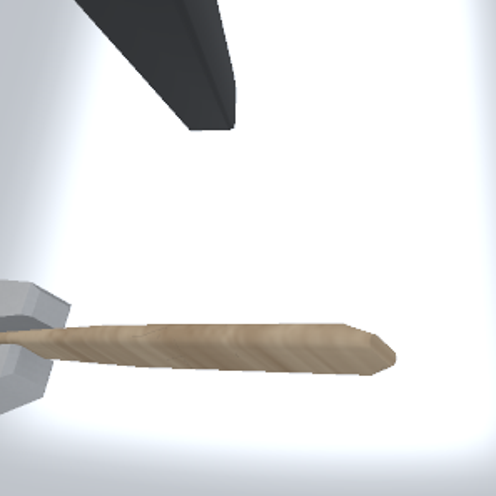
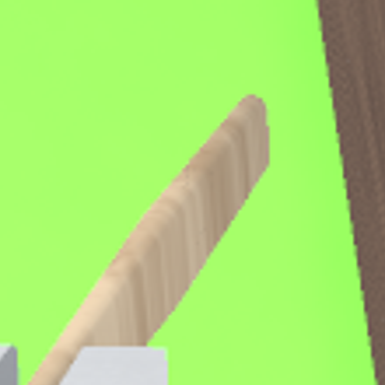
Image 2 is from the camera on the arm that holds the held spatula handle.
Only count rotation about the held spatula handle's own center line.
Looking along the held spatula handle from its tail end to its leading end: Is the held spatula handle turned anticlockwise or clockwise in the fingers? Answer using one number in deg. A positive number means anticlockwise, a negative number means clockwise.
4
